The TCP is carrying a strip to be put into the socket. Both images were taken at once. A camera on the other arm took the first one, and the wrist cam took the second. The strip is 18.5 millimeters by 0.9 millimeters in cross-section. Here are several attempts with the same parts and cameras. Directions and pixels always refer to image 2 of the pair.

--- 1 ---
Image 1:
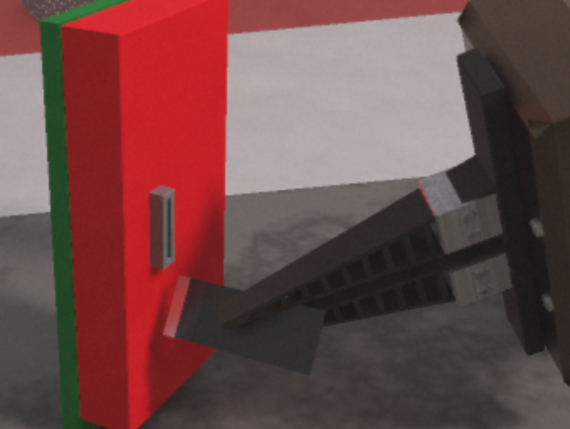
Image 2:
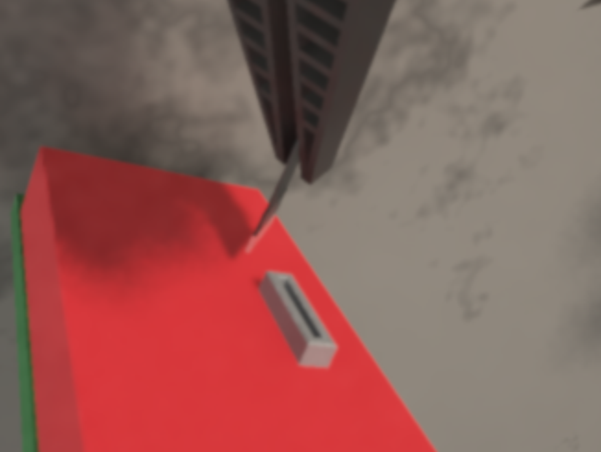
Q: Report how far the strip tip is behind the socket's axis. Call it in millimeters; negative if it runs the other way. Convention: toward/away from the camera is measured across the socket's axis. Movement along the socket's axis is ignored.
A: 21.4

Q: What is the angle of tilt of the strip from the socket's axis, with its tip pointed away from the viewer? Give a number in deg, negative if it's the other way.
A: 1.7

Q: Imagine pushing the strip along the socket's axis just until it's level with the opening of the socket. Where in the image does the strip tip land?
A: [258, 238]

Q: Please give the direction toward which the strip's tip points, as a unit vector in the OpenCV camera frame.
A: [-0.39, 0.87, 0.31]

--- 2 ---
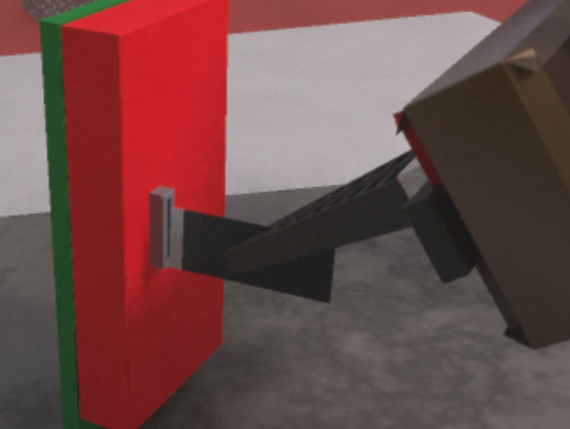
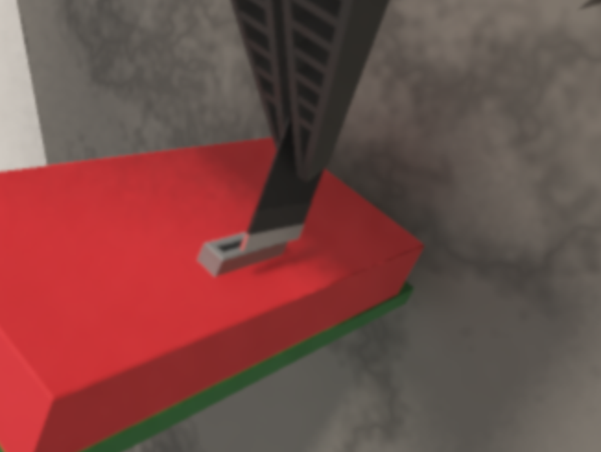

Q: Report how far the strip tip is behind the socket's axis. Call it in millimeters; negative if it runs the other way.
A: -4.3

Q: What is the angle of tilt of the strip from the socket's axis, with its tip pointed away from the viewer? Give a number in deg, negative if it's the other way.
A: -2.8

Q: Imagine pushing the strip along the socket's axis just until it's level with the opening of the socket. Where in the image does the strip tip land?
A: [263, 258]

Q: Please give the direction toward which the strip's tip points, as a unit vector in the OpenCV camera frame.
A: [-0.32, 0.89, 0.33]

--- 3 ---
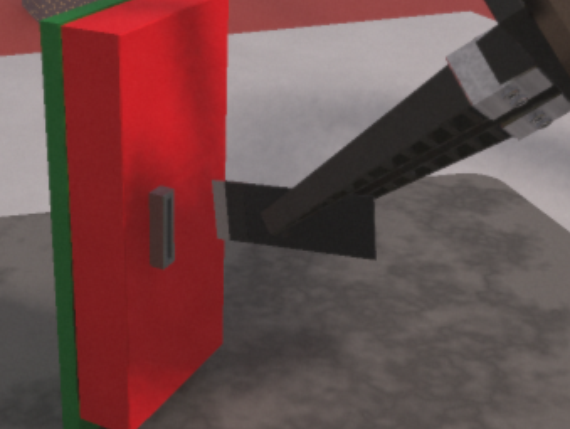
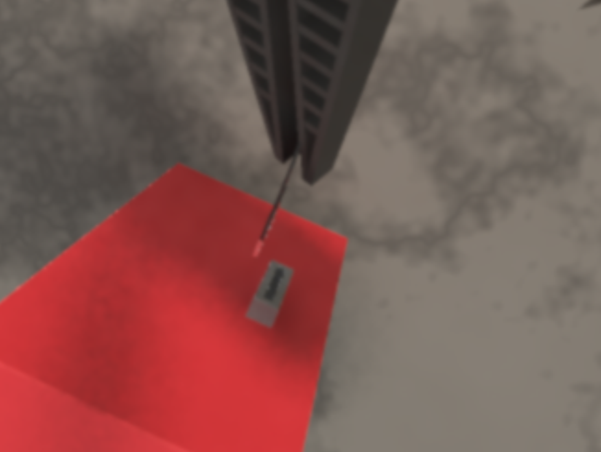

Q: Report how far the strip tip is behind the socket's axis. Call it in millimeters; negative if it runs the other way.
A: -6.7

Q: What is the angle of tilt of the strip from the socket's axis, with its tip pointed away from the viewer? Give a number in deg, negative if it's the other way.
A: 6.0

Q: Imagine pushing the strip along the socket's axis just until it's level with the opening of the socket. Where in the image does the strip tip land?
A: [244, 281]

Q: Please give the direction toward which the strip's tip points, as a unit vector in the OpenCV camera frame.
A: [-0.34, 0.87, 0.34]
